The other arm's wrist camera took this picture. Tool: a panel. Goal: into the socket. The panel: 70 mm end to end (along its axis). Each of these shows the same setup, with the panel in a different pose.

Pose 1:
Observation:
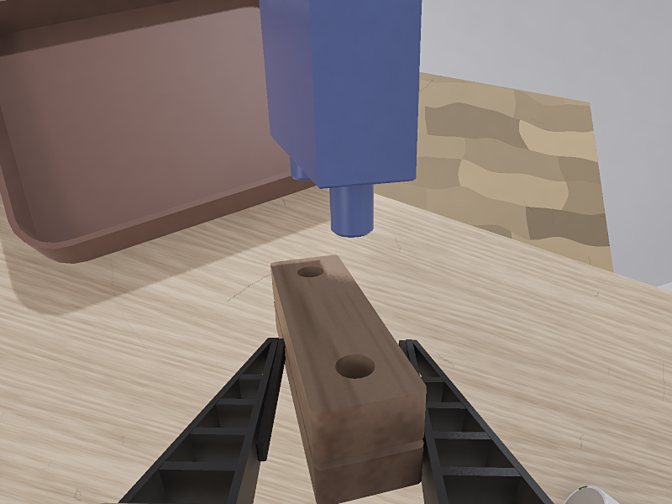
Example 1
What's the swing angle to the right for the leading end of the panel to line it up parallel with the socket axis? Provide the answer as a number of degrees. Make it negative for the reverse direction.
0.0
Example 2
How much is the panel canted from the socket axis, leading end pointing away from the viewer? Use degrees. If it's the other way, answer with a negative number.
0.0
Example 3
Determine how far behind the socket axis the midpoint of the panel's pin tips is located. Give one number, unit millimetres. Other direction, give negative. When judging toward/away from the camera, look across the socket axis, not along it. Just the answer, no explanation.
0.0
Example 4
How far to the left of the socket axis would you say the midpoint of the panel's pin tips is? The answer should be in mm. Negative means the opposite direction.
0.0
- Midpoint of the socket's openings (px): (328, 309)
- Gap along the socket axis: 27.6 mm

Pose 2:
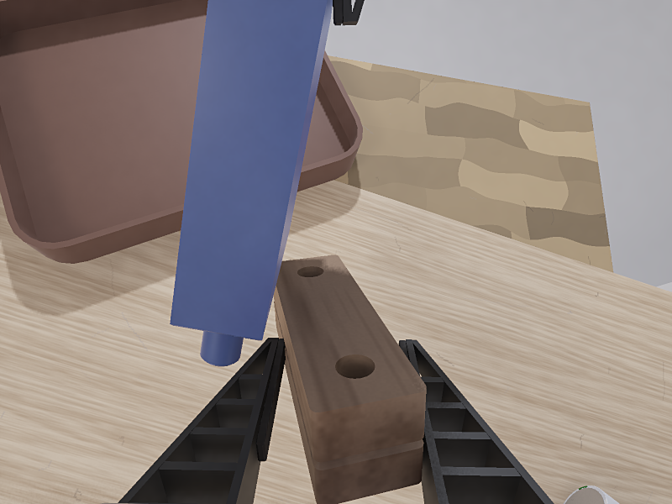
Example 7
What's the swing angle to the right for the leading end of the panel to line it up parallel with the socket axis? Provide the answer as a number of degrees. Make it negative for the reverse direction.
14.7
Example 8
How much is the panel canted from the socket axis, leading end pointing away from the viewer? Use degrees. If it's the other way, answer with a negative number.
-1.4
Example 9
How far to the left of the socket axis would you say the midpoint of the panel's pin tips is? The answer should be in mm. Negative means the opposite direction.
20.5
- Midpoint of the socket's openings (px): (328, 309)
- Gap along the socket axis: 2.9 mm

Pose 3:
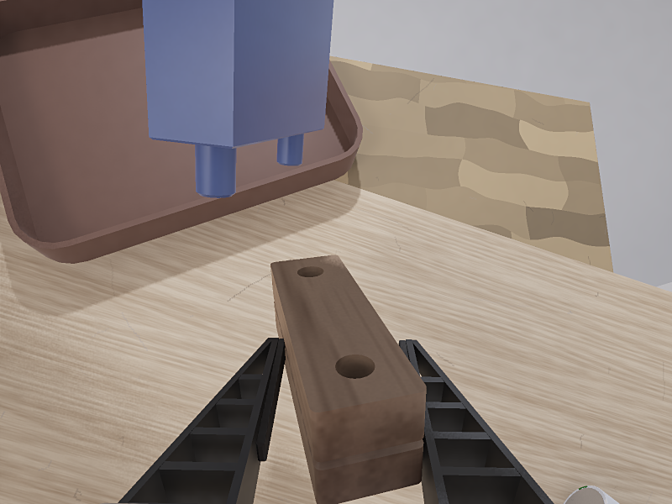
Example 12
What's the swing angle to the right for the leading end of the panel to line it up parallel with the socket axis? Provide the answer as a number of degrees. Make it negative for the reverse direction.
7.0
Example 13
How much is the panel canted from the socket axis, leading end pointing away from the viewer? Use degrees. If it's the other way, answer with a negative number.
-1.5
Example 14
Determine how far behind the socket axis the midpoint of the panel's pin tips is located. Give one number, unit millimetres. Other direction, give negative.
12.4
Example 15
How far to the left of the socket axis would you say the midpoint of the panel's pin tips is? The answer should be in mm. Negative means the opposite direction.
14.0
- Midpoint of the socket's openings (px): (328, 309)
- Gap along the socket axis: 30.9 mm

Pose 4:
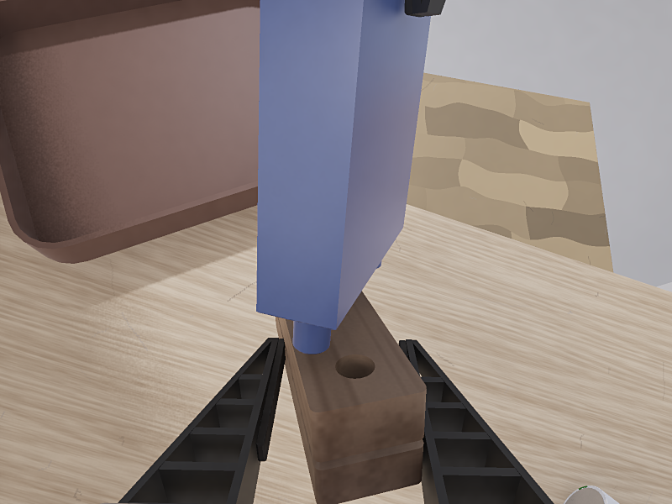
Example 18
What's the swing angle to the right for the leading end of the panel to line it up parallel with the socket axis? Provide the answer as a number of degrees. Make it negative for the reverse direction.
6.1
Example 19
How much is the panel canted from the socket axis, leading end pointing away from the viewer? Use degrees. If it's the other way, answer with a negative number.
-1.0
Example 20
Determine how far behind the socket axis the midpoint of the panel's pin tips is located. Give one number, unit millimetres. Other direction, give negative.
2.5
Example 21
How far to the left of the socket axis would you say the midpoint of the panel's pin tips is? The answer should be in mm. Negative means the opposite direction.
-4.3
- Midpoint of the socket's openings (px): (328, 309)
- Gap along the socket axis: 1.7 mm

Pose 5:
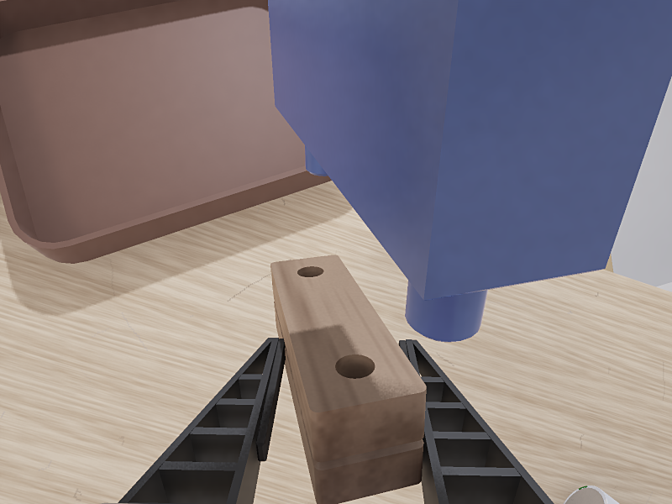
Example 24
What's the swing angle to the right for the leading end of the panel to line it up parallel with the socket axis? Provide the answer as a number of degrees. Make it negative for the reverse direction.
1.7
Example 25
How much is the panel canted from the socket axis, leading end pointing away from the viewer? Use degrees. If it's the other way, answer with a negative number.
7.9
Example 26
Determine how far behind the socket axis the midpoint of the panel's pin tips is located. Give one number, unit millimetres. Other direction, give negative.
-34.0
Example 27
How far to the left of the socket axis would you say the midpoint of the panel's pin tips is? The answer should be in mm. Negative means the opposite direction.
-7.2
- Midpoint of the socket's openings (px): (328, 309)
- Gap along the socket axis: 32.7 mm

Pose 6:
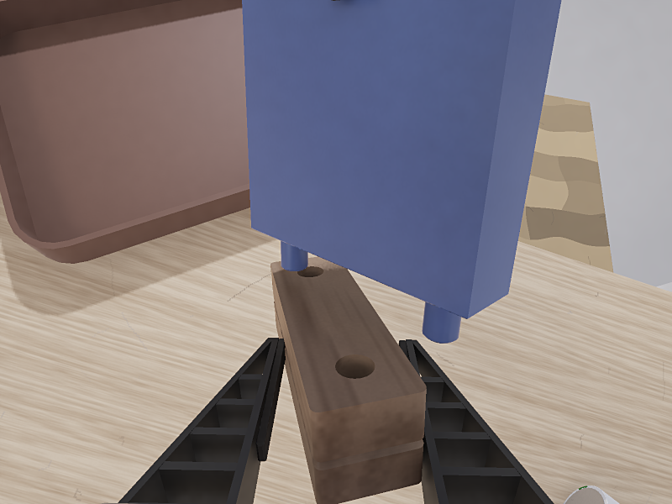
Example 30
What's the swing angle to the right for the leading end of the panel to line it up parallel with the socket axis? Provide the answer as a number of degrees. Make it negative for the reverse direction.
3.5
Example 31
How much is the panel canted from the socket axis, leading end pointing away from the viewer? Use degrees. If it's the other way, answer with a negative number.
-0.9
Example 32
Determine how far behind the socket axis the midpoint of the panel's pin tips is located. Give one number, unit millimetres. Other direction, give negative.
-0.3
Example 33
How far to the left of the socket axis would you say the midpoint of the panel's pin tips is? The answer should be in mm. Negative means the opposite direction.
-6.9
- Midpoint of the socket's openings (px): (328, 309)
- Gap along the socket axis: 3.5 mm

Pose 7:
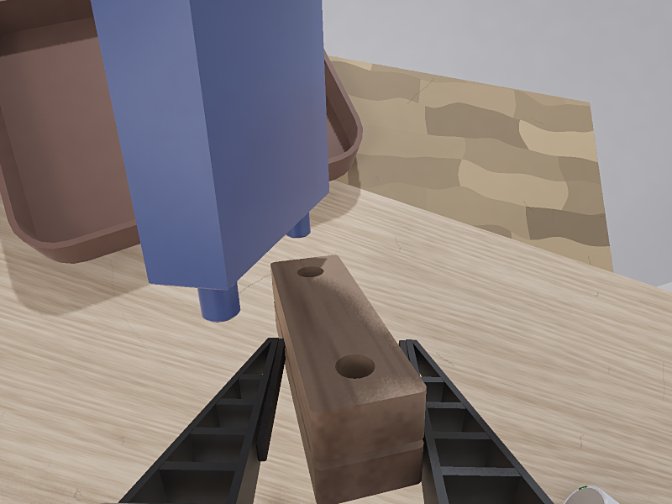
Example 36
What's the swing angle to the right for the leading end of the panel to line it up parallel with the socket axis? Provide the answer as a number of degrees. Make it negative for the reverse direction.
0.0
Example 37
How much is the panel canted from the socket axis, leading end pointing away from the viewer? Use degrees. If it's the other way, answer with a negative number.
0.0
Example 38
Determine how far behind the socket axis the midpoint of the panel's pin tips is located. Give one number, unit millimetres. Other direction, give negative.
5.3
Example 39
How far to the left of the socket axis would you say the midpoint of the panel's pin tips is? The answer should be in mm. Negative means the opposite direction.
13.9
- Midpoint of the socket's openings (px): (328, 309)
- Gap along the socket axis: 10.2 mm

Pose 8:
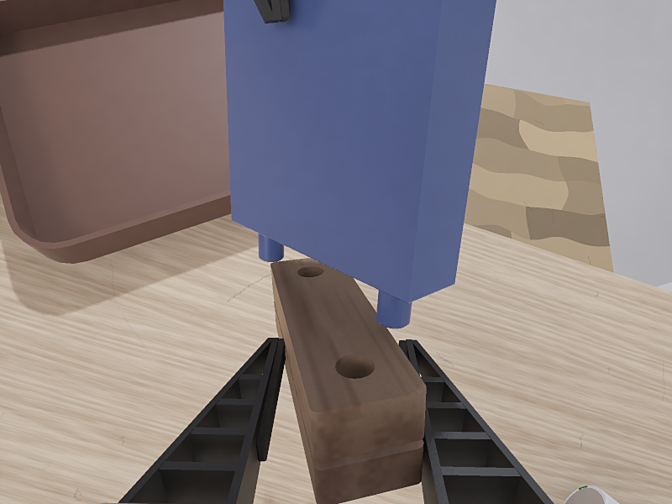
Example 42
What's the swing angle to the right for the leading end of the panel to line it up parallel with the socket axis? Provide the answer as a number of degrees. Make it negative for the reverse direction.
4.5
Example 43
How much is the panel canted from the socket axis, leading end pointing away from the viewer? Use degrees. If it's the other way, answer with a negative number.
-1.4
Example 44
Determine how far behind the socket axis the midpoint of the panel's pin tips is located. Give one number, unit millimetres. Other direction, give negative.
6.9
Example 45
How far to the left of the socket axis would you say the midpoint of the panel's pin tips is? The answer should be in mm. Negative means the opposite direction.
1.0
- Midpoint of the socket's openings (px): (328, 309)
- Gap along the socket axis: 3.2 mm
